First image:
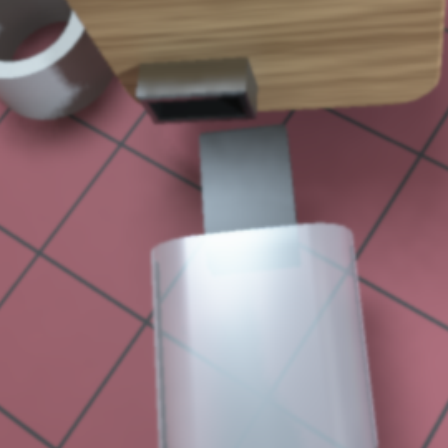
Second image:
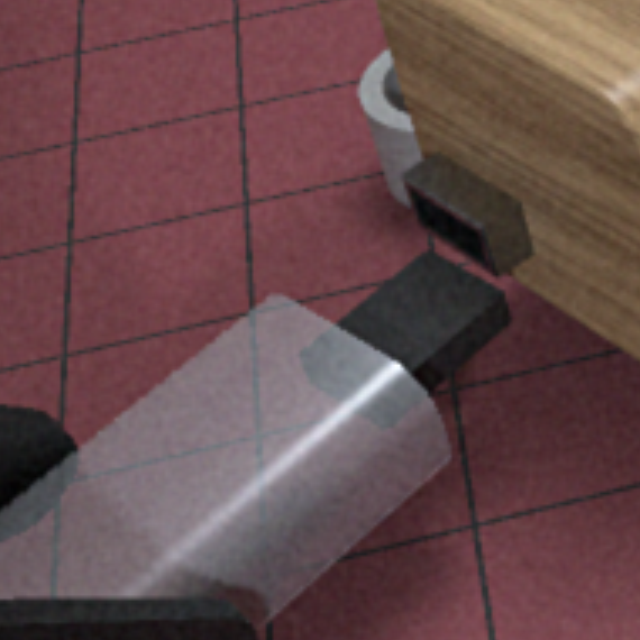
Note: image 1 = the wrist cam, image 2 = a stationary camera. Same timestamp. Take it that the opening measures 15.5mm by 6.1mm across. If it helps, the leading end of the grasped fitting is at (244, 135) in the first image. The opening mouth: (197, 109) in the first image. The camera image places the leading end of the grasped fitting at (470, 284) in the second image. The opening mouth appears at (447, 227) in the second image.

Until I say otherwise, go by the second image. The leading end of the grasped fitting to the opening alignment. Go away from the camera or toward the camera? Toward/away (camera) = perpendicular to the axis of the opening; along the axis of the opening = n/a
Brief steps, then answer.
The second image: tip at (470, 284), opening at (447, 227)
The first image: tip at (244, 135), opening at (197, 109)
Let g be the gap along the axis, d the offset away from the second image's camera, and s the offset downward in the second image
s ≈ 8.3 mm
In the second image it looks 1.8 mm out along the axis: 0.93 g + 0.36 d - 0.01 s = 1.8
In the first image it looks 8.5 mm across the axis (right is positive): -0.52 d + 0.85 s = 8.5
Solving: g = 3.1 mm, d = -2.8 mm
=> Away
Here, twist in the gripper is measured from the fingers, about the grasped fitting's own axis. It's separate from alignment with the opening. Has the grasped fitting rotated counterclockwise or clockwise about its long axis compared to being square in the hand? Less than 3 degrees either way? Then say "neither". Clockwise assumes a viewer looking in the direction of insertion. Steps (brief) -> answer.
Across its tip, its midline runs from (434, 263) to (508, 305)
Square in the fingers, that would run from (433, 258) to (509, 309)
So it's rolled about 8° counterclockwise
=> Counterclockwise
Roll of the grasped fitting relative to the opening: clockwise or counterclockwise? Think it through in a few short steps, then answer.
Across its tip, its midline runs from (434, 263) to (508, 305)
Matched to the opening, that would run from (435, 266) to (507, 302)
So it's rolled about 4° clockwise
=> Clockwise
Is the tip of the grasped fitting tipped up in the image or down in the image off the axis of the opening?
Up
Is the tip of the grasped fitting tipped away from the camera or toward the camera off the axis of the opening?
Away
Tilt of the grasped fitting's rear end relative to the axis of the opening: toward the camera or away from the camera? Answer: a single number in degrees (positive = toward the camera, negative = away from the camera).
3
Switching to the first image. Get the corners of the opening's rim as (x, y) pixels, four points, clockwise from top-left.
(149, 103), (237, 98), (244, 116), (160, 120)
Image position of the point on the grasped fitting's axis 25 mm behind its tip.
(255, 269)
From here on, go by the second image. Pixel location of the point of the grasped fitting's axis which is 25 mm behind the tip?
(338, 395)
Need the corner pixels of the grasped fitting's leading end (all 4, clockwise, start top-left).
(429, 249), (504, 290), (511, 318), (438, 277)
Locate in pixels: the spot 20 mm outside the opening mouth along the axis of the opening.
(331, 301)
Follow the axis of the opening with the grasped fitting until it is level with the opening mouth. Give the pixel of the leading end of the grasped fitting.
(487, 272)
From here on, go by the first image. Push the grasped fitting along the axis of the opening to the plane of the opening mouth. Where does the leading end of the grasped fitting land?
(245, 120)
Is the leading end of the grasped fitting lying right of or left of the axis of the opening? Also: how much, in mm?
8.4 mm right
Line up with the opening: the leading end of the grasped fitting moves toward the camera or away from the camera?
Toward
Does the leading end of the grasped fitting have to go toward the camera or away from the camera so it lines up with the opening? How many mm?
2.4 mm toward
